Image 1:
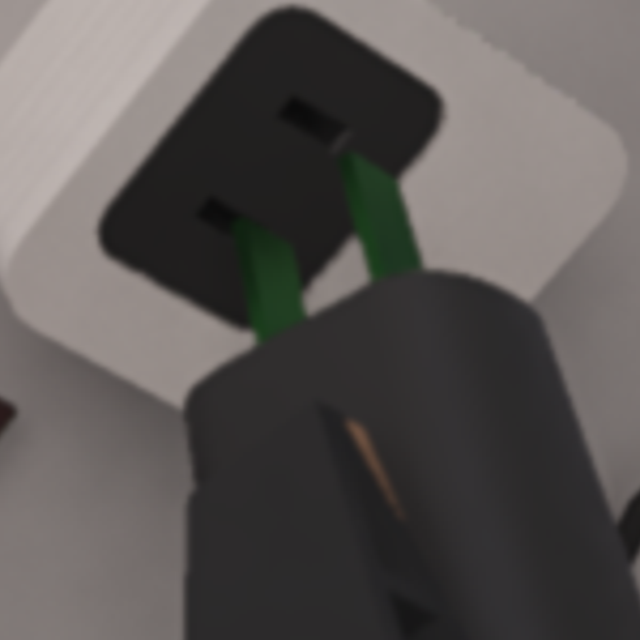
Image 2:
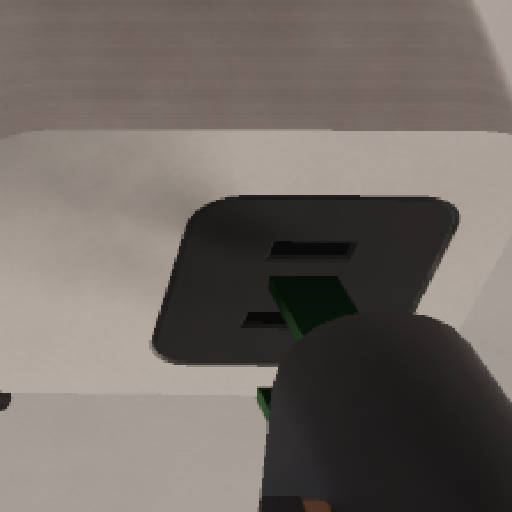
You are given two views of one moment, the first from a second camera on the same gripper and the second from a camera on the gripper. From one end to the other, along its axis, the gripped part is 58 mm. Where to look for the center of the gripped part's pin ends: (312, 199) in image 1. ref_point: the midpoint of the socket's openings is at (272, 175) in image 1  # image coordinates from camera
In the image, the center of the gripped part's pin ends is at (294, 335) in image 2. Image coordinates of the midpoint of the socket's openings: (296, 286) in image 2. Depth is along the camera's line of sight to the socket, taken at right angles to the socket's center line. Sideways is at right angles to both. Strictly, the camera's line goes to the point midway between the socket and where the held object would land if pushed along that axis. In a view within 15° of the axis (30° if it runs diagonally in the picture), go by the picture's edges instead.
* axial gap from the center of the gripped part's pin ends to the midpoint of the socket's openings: 5 mm
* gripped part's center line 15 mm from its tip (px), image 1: (346, 336)
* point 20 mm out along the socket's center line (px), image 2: (350, 481)
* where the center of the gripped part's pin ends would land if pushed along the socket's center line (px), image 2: (282, 291)

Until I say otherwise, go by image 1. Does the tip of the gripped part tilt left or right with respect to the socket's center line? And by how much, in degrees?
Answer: 24° right

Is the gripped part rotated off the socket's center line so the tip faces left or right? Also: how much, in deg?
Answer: 24° right
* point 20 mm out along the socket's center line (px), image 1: (388, 294)
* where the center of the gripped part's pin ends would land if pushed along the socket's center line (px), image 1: (286, 173)

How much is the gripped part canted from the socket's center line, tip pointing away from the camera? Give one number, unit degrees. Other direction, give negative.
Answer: -5

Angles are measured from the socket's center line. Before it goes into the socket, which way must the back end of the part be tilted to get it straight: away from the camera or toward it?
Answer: The back end must be tilted 5° toward the camera.

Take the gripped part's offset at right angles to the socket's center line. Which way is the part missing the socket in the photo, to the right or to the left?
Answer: It's missing it to the right.
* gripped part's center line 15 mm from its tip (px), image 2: (349, 437)
